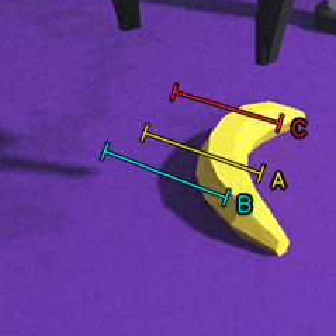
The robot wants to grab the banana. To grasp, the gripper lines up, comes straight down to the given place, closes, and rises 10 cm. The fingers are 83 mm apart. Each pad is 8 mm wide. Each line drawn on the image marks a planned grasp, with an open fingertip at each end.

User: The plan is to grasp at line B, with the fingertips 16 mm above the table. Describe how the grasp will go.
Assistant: A finger hits the banana on the way in.
